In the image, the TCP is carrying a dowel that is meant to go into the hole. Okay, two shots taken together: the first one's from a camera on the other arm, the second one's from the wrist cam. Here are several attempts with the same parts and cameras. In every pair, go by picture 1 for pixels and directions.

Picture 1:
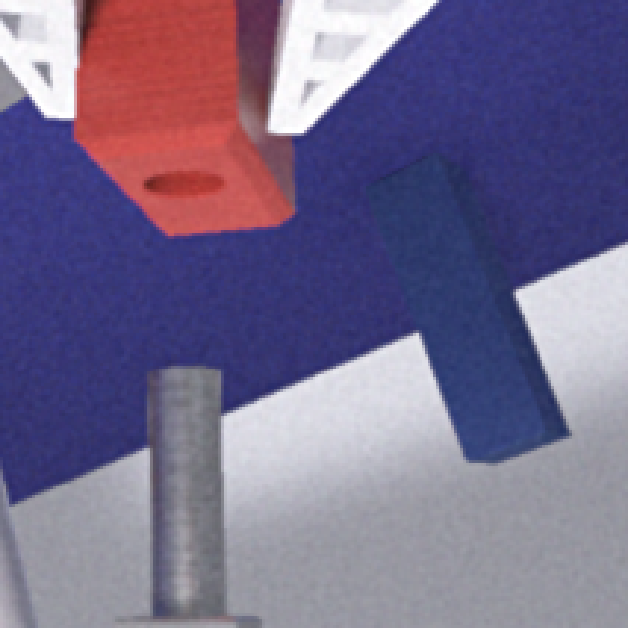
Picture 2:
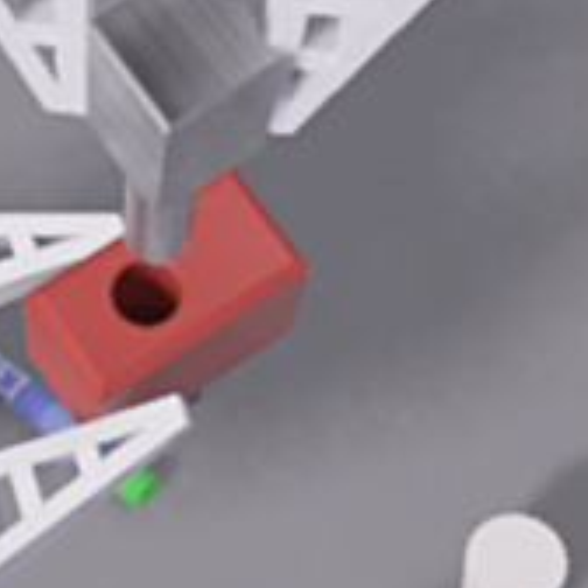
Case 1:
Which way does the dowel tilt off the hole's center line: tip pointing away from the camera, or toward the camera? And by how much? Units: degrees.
Toward, 1°
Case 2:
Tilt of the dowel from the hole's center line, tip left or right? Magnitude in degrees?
0°
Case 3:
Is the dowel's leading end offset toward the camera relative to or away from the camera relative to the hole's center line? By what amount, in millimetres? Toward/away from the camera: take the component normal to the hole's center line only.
Away, 0.6 mm
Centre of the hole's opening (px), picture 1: [184, 185]

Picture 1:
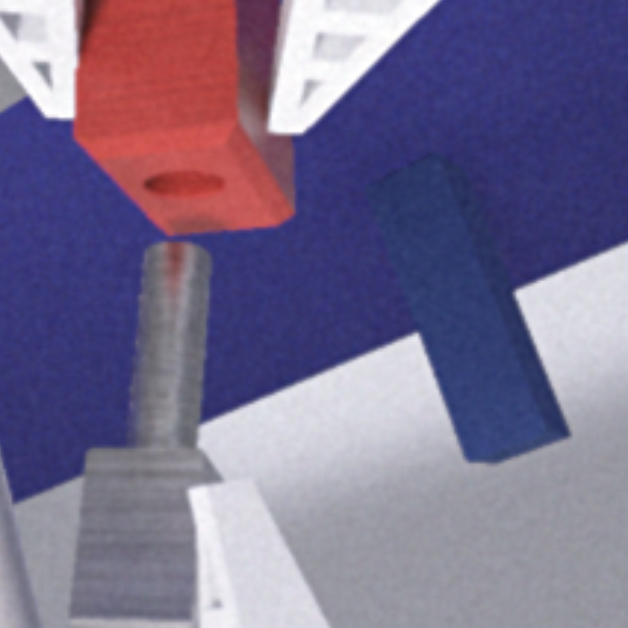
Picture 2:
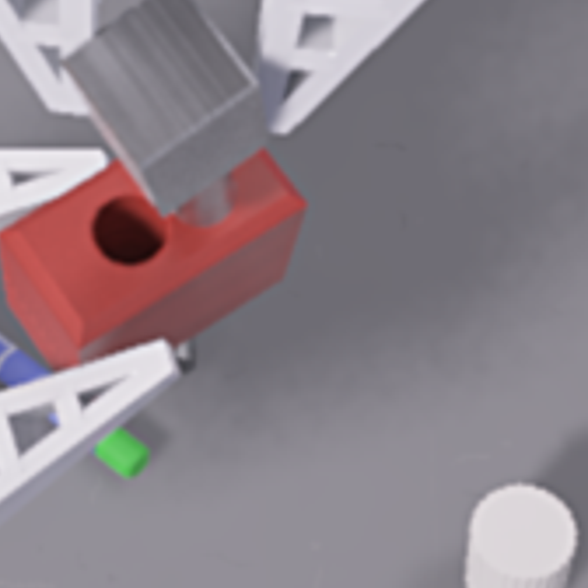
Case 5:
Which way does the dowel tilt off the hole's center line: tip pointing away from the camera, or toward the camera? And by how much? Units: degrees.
Away, 11°
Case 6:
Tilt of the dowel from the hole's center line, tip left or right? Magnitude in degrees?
Right, 5°
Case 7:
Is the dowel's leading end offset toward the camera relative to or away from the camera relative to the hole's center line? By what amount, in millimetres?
Away, 9.4 mm
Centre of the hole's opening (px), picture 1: [184, 185]

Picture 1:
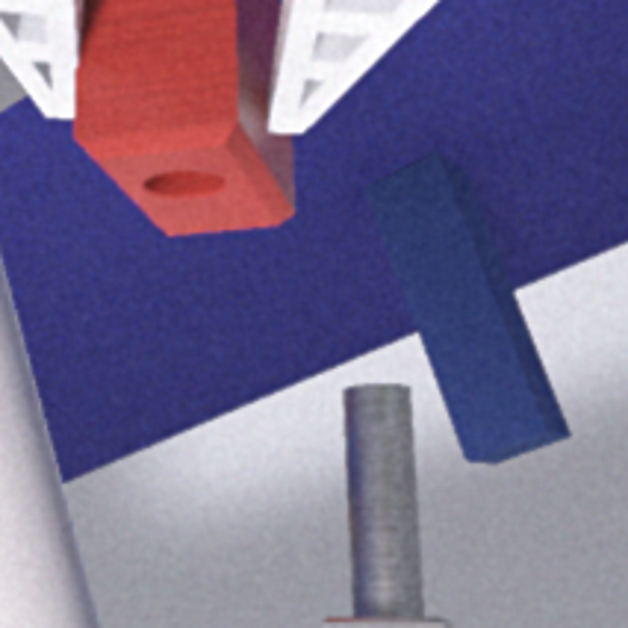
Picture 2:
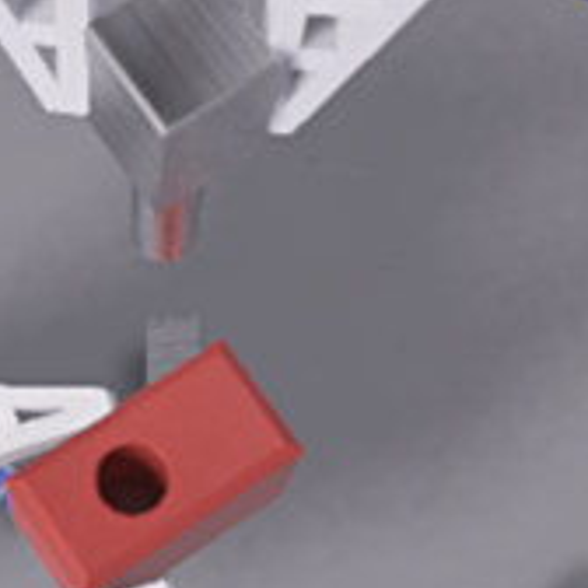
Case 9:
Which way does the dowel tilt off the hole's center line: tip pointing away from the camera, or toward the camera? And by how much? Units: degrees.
0°
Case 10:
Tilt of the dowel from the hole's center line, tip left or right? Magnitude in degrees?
0°
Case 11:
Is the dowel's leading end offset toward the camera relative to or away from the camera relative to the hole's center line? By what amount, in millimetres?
Away, 14.1 mm
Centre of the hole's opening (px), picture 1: [184, 185]
